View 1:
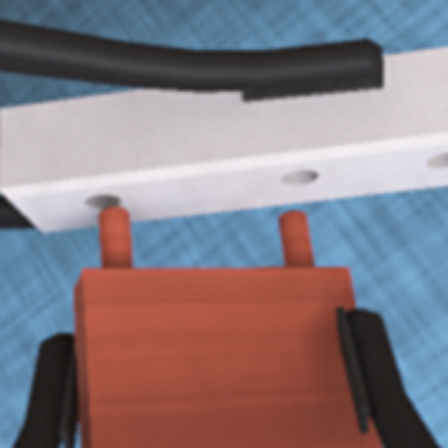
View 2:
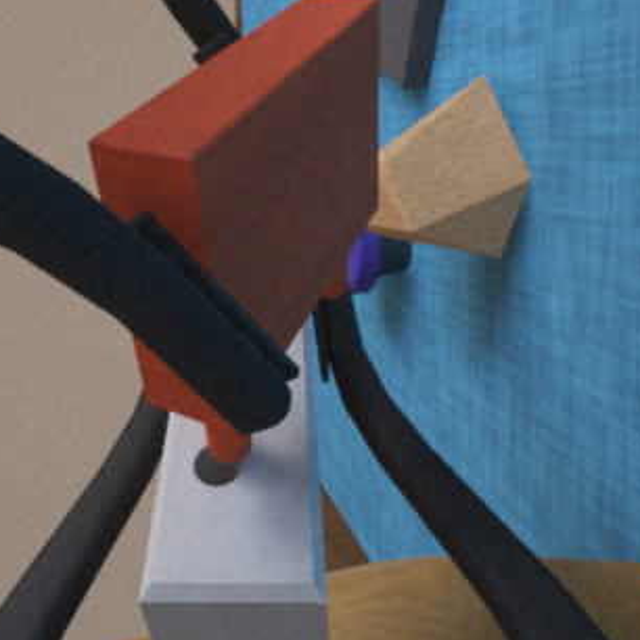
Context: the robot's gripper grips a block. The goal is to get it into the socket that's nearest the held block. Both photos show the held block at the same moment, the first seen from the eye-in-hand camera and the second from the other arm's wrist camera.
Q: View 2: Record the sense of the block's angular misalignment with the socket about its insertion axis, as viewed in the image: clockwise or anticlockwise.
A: clockwise

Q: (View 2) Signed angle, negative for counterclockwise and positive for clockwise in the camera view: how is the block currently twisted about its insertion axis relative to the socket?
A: 25°

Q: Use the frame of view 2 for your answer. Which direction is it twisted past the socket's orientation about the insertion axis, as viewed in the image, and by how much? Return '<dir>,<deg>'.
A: clockwise,25

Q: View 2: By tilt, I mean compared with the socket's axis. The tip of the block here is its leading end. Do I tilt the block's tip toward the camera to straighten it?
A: No.

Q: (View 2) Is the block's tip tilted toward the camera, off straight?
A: Yes.

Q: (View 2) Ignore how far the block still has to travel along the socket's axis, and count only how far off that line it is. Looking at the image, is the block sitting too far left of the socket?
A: No

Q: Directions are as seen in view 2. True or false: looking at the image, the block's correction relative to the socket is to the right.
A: False

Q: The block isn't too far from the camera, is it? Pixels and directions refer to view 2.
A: No, it isn't.

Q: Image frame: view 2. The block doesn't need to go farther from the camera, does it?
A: Yes, it does.

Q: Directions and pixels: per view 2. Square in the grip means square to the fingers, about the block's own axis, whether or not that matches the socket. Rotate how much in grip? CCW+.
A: +21°
